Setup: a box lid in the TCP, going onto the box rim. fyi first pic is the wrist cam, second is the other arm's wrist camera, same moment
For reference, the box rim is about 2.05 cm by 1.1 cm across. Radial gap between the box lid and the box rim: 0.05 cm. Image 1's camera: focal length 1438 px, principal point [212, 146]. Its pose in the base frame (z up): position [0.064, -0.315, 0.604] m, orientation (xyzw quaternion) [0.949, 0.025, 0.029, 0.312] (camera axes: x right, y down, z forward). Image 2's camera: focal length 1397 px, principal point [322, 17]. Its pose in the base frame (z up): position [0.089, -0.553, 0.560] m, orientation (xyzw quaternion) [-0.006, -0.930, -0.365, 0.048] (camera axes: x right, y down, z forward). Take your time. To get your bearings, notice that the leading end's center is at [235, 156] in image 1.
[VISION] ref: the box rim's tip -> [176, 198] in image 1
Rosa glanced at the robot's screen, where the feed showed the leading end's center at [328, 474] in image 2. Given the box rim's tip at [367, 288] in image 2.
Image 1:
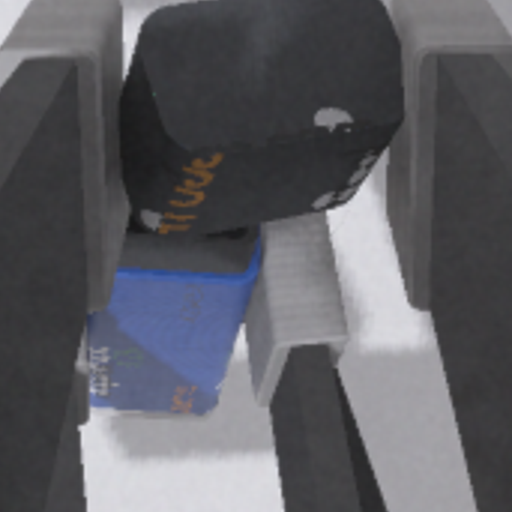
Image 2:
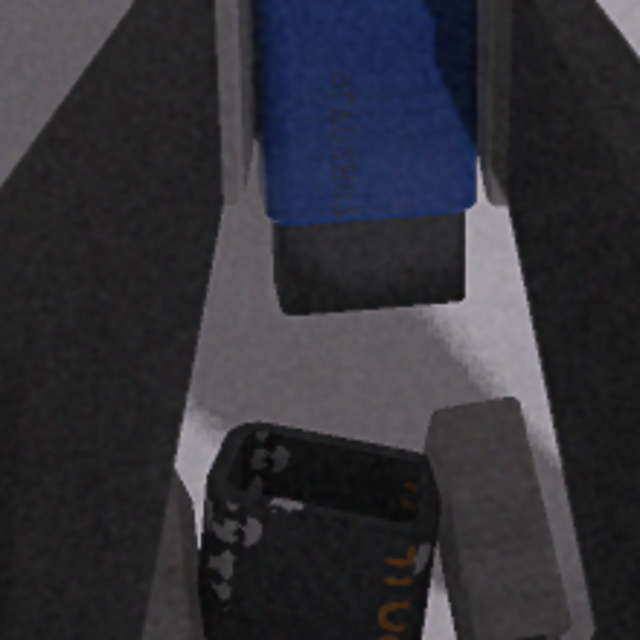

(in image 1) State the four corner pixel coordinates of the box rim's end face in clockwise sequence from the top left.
[95, 152], [260, 163], [258, 245], [89, 235]

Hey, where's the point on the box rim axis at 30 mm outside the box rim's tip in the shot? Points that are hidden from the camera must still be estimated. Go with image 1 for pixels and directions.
[191, 88]

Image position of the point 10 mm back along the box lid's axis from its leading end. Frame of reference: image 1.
[256, 112]

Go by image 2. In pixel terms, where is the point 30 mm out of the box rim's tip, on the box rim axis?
[372, 522]

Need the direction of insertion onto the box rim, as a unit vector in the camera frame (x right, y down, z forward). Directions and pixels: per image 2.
[-0.03, -0.97, -0.24]

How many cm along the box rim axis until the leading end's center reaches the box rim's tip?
2.10 cm

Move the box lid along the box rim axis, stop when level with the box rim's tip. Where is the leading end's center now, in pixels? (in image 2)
[323, 304]

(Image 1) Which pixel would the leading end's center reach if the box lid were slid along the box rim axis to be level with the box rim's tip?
[220, 226]

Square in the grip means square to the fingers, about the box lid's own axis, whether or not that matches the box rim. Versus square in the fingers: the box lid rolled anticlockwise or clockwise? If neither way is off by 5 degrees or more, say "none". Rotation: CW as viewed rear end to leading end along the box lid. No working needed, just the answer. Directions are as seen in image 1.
anticlockwise

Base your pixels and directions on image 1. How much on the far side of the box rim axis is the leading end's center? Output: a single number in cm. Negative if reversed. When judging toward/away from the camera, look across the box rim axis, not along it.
-0.26

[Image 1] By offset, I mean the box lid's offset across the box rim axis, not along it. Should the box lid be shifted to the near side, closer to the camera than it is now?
No

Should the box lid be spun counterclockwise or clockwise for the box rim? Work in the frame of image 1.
Clockwise

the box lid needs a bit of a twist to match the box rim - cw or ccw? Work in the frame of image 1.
cw

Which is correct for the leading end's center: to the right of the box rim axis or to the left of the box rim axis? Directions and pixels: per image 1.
right

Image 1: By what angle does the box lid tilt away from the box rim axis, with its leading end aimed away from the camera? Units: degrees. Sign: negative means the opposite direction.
-4

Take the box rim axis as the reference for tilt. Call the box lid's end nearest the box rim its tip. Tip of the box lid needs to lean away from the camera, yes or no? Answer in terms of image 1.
Yes

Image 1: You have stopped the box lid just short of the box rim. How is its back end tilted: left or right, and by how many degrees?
Right, 6°

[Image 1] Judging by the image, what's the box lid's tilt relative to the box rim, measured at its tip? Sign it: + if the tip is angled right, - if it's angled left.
-6°

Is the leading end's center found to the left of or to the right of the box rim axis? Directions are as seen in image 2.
left

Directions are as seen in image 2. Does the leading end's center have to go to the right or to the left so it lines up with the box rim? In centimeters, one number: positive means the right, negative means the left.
0.50
